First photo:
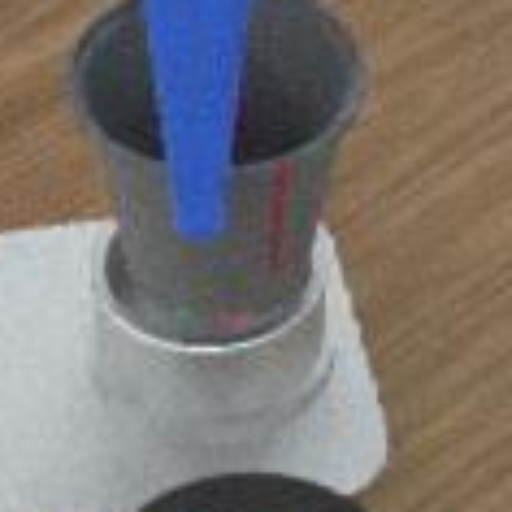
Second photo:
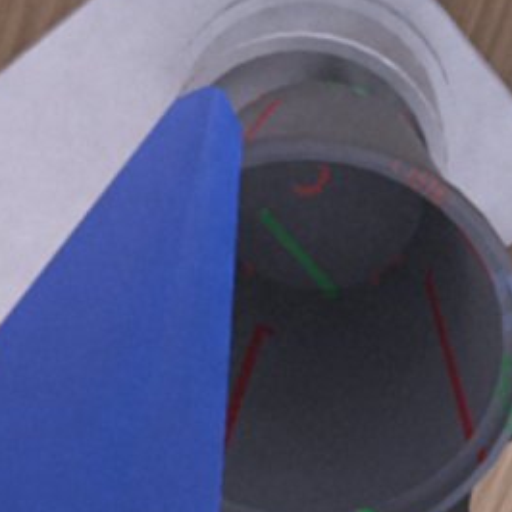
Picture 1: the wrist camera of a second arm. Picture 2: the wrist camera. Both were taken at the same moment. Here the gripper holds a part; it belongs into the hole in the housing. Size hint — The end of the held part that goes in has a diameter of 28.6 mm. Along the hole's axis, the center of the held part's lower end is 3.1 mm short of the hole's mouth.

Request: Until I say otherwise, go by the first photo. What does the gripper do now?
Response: Move the part 1.7 mm away from the viewer. Then guide it straight in.
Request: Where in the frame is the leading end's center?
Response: [218, 254]
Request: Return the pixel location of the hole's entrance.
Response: [208, 260]
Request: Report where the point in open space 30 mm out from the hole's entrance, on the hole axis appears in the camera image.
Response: [203, 118]
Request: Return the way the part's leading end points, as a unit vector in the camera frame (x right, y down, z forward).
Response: [0.03, 0.67, 0.74]
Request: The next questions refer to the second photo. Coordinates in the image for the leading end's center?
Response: [318, 189]
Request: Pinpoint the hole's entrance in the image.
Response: [301, 175]
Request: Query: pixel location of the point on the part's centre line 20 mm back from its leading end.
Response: [312, 264]
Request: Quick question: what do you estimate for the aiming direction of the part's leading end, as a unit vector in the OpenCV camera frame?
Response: [0.01, -0.22, 0.98]
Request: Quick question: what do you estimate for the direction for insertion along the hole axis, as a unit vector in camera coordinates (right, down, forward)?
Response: [0.02, -0.21, 0.98]
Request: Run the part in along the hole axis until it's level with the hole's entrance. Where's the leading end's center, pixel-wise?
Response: [319, 179]
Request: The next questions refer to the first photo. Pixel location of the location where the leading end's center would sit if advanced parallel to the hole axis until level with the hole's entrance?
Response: [218, 268]
